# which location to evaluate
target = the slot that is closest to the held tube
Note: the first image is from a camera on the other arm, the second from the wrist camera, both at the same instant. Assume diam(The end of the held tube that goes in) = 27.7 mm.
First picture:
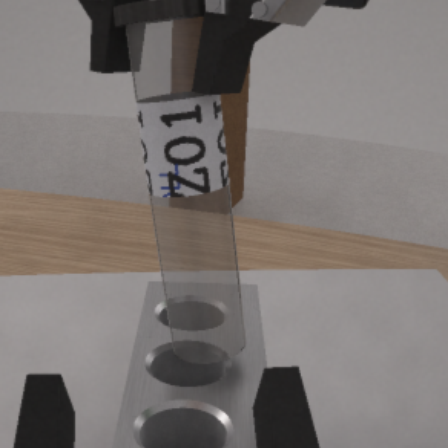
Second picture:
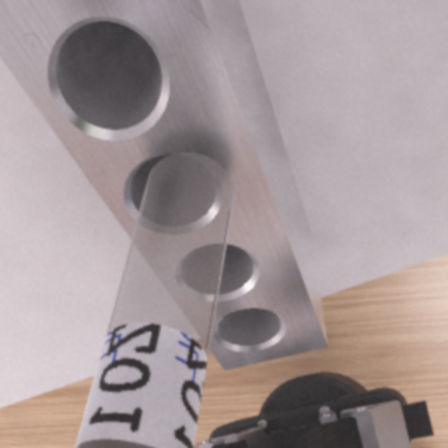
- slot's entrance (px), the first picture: [188, 362]
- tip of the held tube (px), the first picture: [210, 347]
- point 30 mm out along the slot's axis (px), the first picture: [188, 291]
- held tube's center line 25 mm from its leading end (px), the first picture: [201, 286]
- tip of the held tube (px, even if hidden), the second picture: [191, 189]
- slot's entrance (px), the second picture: [173, 197]
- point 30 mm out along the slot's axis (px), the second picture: [171, 266]
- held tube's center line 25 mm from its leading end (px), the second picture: [178, 248]
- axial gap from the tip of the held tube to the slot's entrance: 4.7 mm
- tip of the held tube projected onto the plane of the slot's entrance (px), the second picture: [191, 179]
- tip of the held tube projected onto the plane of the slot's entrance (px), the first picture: [209, 357]
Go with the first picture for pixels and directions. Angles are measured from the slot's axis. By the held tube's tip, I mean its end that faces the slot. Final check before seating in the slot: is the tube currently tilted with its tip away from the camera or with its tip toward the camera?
It is tilted with its tip 3° toward the camera.
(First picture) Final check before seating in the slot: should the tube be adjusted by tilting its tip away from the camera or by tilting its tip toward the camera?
It should be adjusted by tilting its tip 3° away from the camera.
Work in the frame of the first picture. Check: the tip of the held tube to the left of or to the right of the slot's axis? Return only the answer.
right
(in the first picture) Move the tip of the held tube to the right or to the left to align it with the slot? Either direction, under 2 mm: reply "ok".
left
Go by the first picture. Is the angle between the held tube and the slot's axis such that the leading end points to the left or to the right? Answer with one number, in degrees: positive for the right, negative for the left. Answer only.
8
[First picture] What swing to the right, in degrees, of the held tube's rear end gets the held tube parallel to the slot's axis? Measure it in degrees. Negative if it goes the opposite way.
8
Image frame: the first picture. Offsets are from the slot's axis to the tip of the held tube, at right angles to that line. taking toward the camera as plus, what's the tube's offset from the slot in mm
-3.6 mm
